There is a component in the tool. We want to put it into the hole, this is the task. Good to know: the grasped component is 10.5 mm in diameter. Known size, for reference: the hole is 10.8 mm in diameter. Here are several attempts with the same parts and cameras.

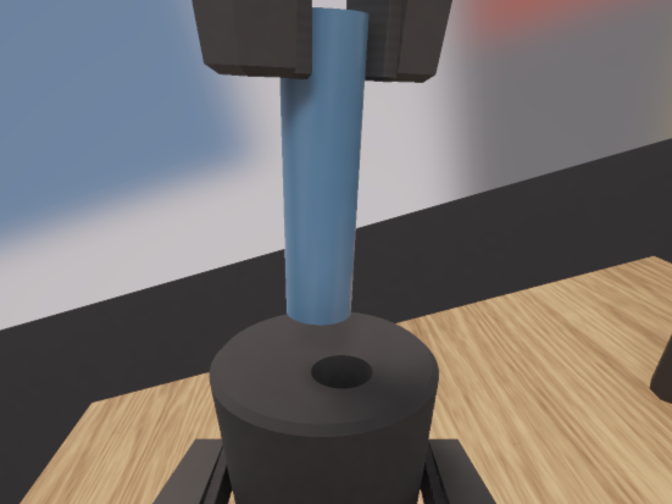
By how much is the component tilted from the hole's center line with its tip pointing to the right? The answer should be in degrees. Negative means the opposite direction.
-2.2

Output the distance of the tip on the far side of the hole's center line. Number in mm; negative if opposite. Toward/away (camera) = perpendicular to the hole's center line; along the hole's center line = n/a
1.8

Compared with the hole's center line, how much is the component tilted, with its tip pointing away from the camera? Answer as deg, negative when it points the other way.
-1.9
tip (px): (318, 311)
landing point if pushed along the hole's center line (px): (320, 365)

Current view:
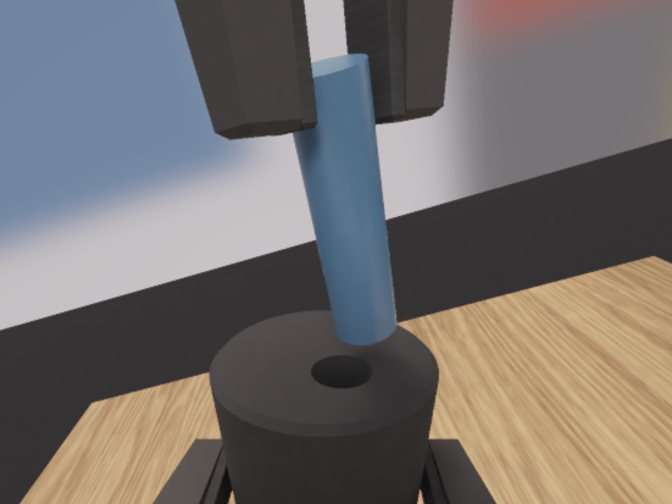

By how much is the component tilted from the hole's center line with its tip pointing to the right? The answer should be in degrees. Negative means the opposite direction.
10.5

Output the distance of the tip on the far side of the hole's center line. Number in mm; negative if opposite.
4.2

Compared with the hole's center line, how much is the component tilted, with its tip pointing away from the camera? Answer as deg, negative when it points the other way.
7.0
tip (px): (366, 326)
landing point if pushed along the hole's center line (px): (364, 359)

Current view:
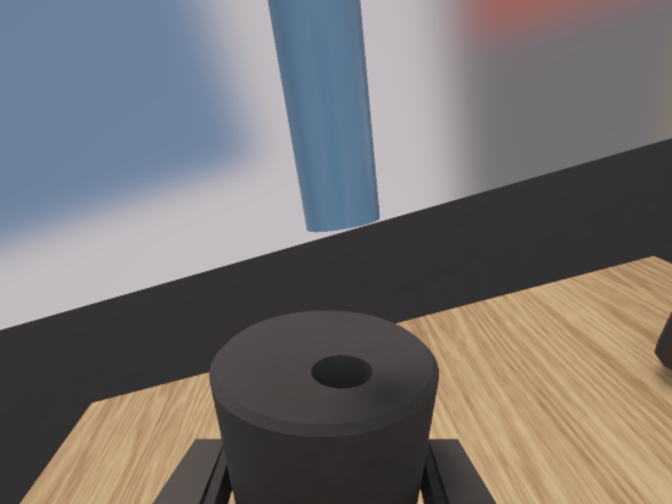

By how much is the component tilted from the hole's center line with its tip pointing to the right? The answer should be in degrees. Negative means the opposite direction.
8.7

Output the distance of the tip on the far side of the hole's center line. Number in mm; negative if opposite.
0.0

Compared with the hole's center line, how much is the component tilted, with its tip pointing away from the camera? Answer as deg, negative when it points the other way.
-7.9
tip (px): (343, 223)
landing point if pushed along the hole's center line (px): (341, 371)

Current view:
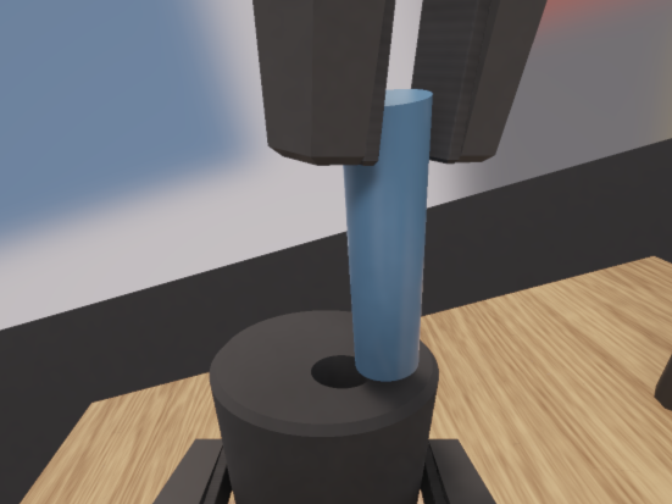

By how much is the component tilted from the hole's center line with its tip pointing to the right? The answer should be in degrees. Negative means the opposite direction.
4.4

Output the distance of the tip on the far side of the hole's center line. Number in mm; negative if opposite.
-1.7

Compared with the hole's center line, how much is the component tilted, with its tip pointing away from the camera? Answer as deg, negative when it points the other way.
4.1
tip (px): (386, 362)
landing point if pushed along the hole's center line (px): (385, 378)

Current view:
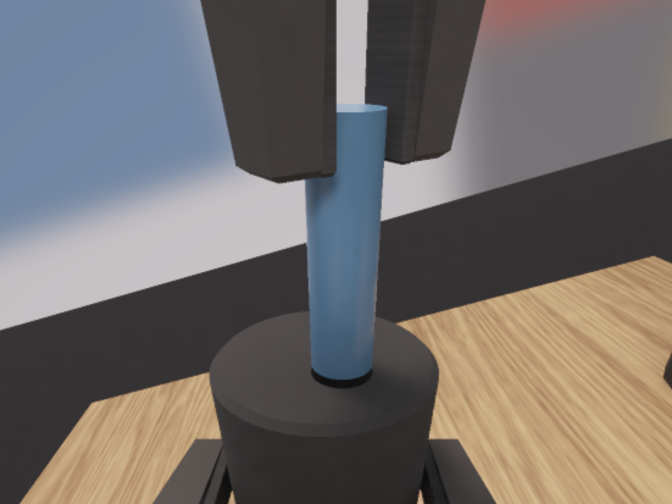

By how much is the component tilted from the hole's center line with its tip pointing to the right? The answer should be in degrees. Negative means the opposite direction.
0.0

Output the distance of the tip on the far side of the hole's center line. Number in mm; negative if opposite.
0.0

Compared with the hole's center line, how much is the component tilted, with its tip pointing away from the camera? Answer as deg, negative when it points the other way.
0.0
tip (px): (341, 362)
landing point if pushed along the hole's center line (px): (341, 371)

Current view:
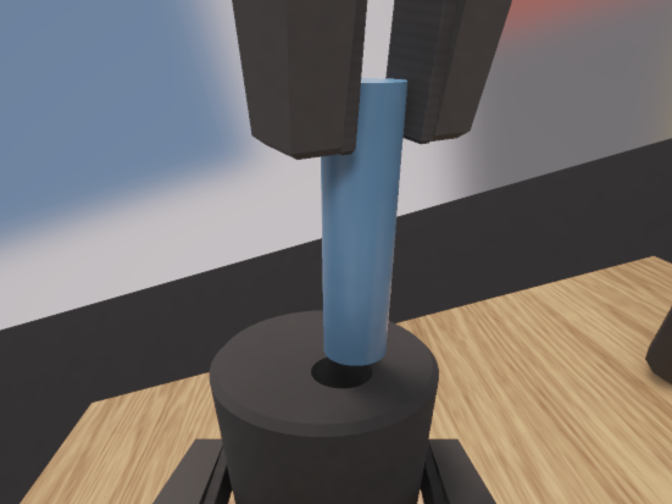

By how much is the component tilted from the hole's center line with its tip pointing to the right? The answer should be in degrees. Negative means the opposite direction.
0.0

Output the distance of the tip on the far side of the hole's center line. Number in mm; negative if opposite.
0.1

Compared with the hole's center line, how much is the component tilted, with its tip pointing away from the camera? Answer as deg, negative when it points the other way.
0.0
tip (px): (354, 349)
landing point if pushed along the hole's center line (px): (354, 370)

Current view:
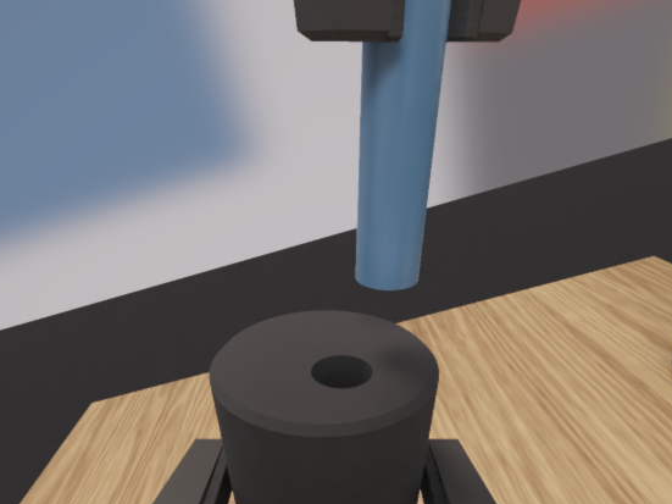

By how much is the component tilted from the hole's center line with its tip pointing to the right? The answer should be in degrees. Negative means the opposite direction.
0.0

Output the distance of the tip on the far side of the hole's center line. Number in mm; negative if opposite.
7.6

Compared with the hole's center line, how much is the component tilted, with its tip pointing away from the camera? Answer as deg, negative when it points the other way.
0.0
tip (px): (386, 277)
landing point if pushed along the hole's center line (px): (381, 350)

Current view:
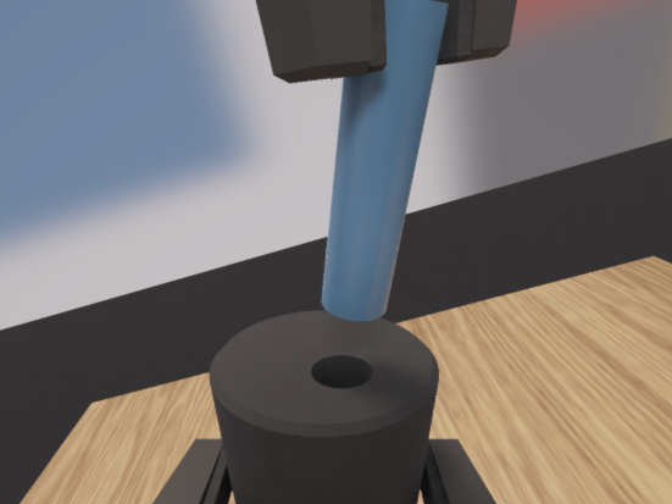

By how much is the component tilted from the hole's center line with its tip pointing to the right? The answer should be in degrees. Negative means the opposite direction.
-6.5

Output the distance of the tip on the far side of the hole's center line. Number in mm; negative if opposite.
1.4

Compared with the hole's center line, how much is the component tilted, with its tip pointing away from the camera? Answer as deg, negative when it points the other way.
3.3
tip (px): (353, 304)
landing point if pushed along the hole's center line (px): (352, 367)
